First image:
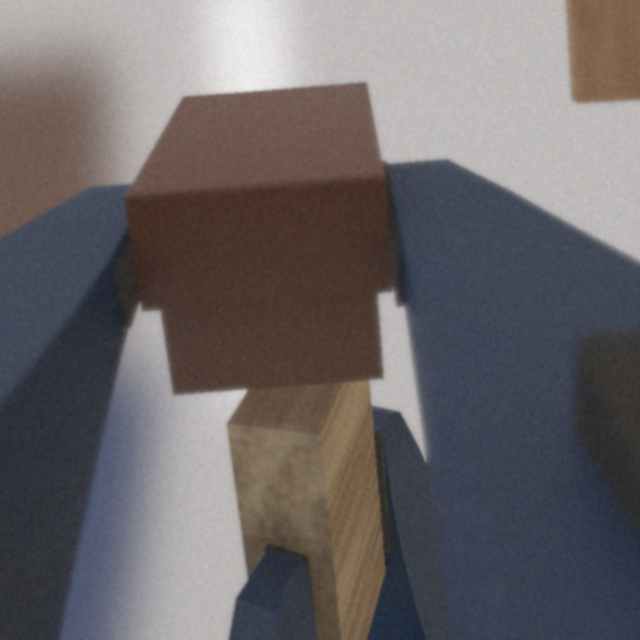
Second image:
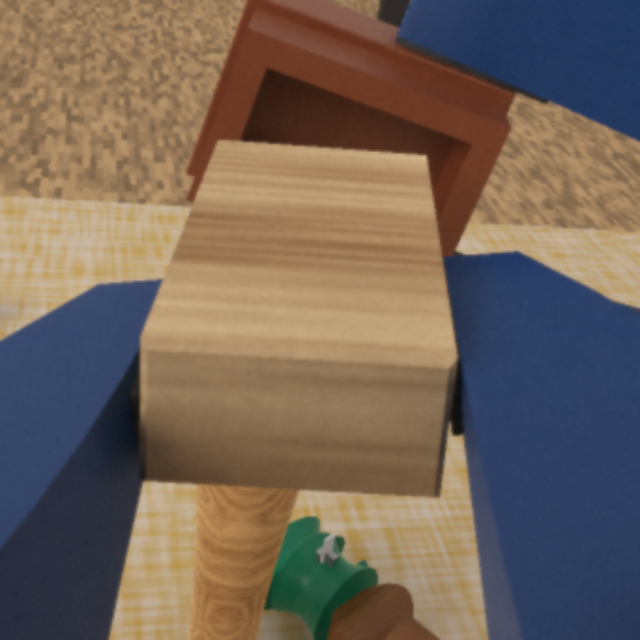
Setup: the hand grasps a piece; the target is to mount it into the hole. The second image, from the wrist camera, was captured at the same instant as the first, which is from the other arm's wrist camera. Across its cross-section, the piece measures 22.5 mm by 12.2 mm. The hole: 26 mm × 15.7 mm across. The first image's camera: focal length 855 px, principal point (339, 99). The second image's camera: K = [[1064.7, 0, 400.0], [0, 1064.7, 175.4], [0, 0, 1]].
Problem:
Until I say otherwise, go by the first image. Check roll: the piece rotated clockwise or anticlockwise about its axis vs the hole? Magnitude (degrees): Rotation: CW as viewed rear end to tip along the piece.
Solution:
anticlockwise, 17°
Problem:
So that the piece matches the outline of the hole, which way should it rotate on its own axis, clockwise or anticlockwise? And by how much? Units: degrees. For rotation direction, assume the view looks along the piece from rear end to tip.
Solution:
clockwise, 17°
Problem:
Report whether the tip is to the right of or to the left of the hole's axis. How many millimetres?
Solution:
right, 1.2 mm
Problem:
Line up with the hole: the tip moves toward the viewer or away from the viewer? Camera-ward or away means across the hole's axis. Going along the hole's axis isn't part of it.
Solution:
toward
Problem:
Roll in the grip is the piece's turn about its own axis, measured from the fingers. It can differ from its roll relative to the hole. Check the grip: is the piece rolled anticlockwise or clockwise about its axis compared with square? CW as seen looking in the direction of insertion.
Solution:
clockwise
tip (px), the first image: (300, 371)
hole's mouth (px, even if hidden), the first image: (285, 308)
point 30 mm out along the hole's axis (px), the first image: (306, 504)
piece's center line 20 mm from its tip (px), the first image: (314, 496)
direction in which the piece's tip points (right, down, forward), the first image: [-0.08, -0.96, -0.27]
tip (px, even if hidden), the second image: (319, 197)
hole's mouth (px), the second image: (347, 164)
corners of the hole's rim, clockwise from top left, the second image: (266, 67), (472, 144), (422, 254), (223, 184)
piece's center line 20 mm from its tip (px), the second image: (310, 279)
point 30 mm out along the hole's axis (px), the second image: (341, 274)
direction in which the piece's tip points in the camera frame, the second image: [-0.03, -0.36, 0.93]
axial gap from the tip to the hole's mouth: 11.0 mm
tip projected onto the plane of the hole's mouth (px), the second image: (323, 163)
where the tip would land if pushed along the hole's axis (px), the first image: (293, 297)
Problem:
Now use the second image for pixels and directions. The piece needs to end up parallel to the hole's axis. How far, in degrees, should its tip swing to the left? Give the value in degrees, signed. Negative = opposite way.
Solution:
0
